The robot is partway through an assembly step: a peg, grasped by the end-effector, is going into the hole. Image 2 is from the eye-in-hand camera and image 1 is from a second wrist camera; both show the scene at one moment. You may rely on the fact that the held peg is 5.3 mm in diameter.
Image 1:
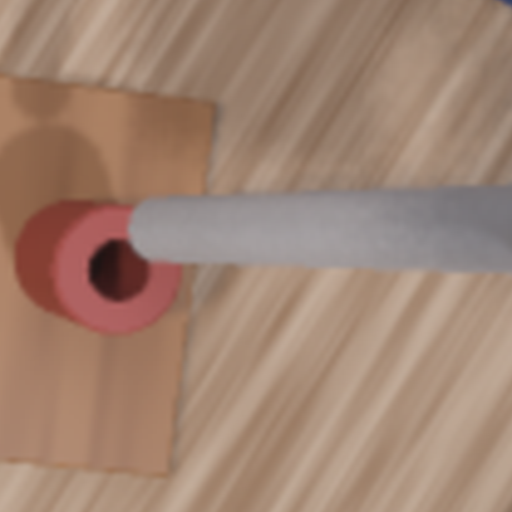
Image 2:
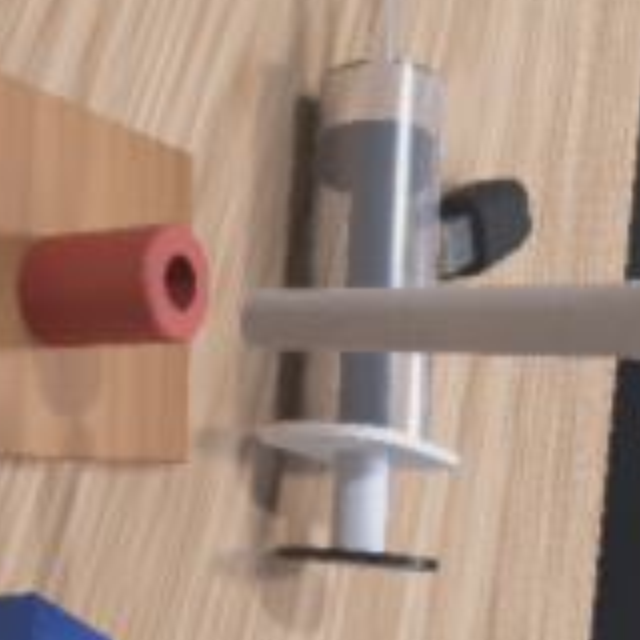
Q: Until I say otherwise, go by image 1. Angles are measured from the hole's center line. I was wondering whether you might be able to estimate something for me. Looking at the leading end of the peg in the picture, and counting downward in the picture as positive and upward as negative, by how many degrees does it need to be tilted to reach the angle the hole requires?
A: -6°

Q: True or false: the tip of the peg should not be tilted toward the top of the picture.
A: False

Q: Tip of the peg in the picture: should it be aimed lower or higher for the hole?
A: higher

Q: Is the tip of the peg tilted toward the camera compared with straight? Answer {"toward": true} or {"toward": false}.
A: {"toward": true}

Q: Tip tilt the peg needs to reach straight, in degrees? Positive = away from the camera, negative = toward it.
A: +15°

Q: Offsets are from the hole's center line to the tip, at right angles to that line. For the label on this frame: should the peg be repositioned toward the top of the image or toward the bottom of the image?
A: Bottom

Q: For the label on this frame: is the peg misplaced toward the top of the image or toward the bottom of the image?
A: Top

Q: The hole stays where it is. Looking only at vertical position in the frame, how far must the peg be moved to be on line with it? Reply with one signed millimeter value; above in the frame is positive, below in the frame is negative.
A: -4.0 mm
